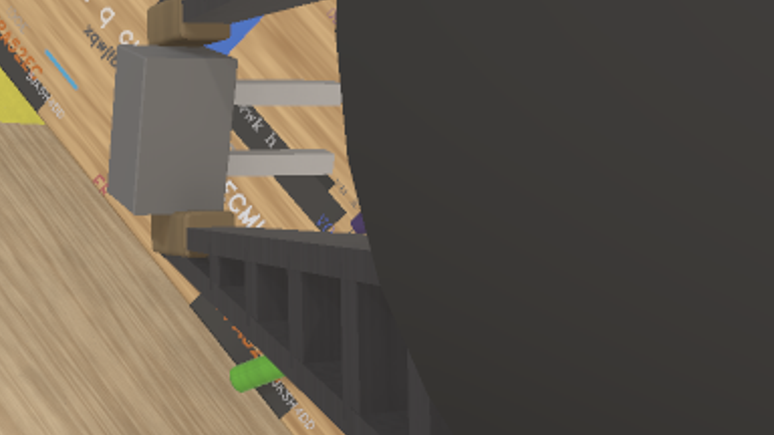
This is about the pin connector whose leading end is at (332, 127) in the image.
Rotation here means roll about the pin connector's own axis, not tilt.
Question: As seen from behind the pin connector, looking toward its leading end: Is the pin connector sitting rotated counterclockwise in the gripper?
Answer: No
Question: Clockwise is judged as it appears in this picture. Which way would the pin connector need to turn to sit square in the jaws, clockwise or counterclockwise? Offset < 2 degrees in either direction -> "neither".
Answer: Counterclockwise
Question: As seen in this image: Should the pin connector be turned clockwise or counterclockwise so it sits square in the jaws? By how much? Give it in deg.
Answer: 15 degrees counterclockwise
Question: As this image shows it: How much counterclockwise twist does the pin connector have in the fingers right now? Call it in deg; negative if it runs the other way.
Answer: -15
